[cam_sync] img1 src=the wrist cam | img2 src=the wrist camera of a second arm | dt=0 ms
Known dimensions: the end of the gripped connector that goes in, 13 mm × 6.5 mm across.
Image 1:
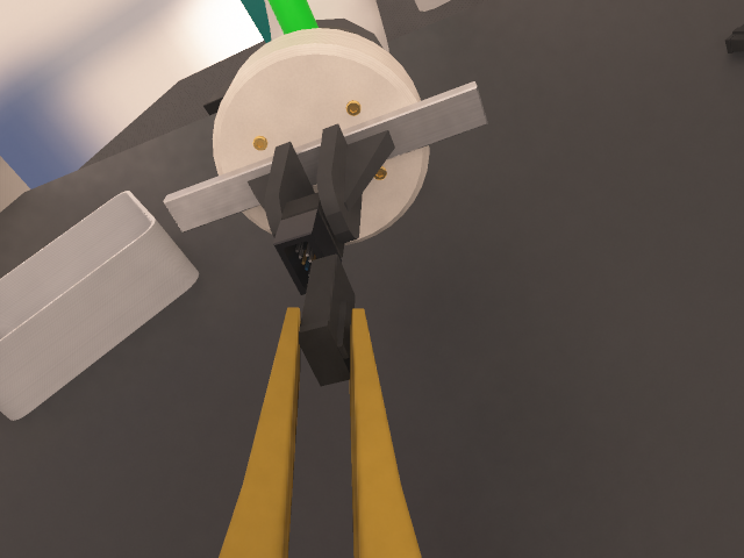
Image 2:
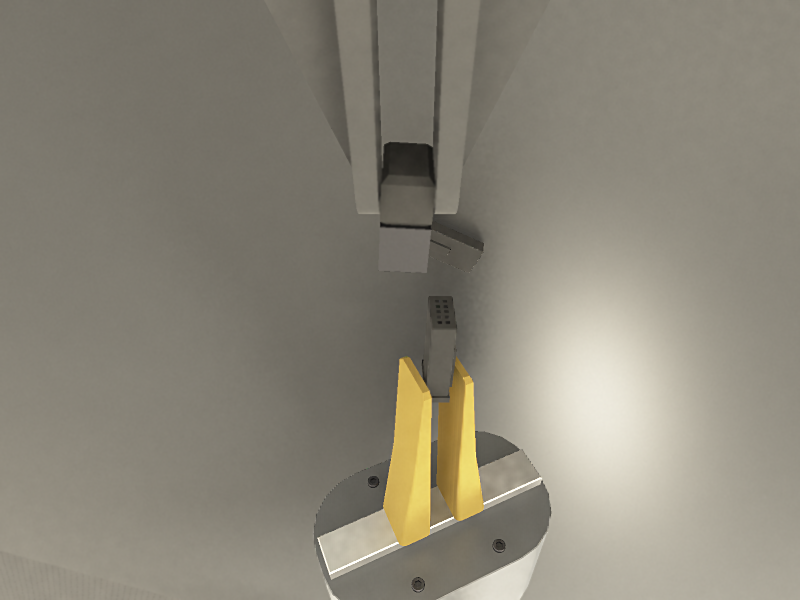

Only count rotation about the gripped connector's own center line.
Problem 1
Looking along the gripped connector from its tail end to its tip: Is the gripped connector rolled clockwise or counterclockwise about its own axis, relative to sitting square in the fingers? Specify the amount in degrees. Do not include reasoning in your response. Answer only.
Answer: counterclockwise, 21.6°
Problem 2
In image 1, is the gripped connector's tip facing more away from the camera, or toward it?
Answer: away
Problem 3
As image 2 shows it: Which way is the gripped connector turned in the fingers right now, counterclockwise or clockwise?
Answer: clockwise
